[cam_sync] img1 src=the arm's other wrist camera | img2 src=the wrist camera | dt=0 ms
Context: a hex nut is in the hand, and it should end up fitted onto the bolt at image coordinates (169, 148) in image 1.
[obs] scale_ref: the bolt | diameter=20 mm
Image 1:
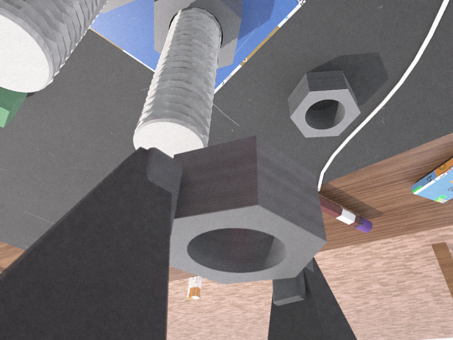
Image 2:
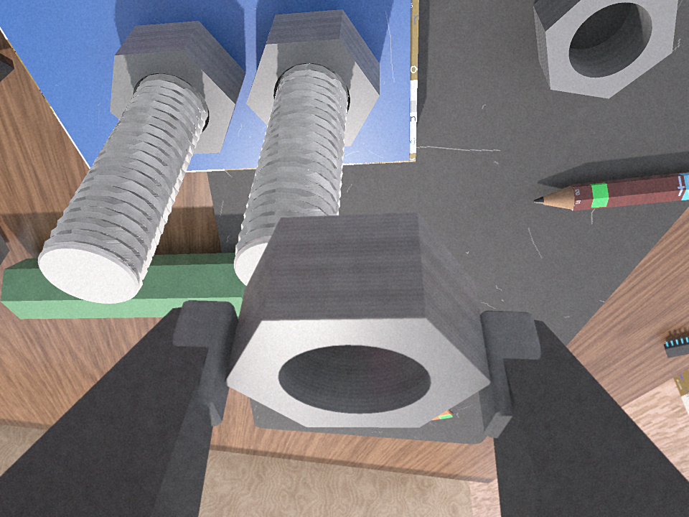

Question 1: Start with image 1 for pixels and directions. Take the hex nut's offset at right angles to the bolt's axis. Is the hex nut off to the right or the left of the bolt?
It's off to the right.
